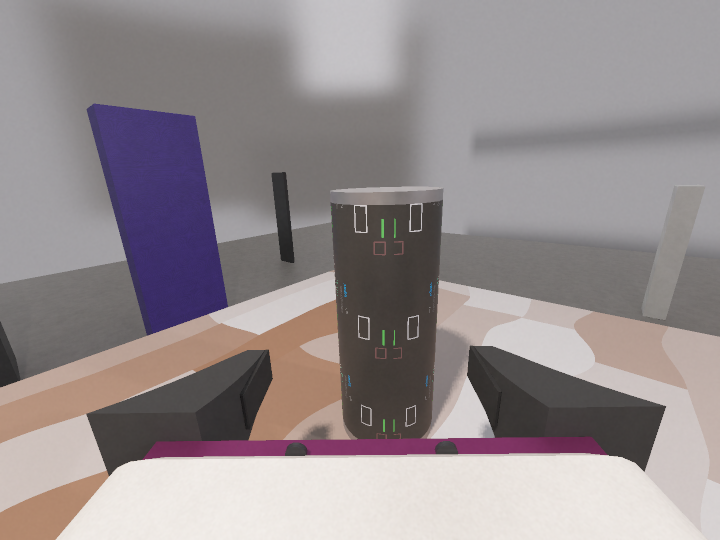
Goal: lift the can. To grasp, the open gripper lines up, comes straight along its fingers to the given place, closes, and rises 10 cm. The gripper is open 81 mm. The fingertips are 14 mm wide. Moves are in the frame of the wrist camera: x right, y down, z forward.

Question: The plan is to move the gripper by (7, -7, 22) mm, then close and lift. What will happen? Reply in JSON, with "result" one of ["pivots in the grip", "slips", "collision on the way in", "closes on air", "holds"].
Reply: {"result": "slips"}
